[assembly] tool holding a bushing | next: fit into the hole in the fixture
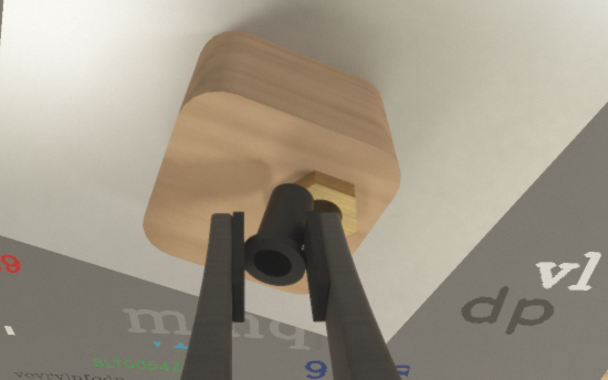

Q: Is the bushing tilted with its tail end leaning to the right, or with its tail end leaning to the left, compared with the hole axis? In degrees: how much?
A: left, 11 degrees
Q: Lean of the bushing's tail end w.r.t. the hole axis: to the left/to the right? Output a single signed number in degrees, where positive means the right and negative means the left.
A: -11
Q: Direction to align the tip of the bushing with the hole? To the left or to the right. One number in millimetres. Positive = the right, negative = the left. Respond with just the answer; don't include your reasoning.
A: 6.5
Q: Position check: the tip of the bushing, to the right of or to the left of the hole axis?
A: left
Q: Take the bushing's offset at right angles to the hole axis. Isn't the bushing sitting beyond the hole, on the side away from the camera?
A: No
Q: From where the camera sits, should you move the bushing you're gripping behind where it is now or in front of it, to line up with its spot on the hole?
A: Behind
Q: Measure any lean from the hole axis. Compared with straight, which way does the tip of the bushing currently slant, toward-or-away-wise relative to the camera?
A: Toward the camera
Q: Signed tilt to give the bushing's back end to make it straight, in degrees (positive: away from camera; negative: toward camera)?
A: -3°
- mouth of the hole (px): [319, 217]
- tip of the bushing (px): [292, 200]
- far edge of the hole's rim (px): [319, 234]
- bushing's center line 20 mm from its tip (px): [272, 261]
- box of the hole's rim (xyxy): [296, 199, 342, 234]
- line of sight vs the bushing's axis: 42 degrees
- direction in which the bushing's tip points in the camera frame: [0.27, -0.64, 0.72]
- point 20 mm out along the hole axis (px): [321, 274]
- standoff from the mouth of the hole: 5.6 mm
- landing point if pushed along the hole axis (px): [292, 186]
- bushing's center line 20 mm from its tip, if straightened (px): [291, 259]
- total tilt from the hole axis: 11 degrees
